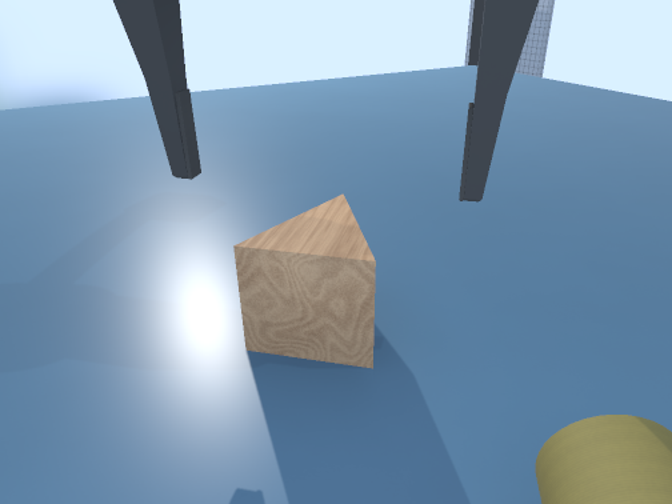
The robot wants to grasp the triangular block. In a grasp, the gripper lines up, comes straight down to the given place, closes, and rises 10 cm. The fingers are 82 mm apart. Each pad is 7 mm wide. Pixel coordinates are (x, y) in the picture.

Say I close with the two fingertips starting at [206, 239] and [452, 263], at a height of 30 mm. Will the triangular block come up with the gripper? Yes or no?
Yes
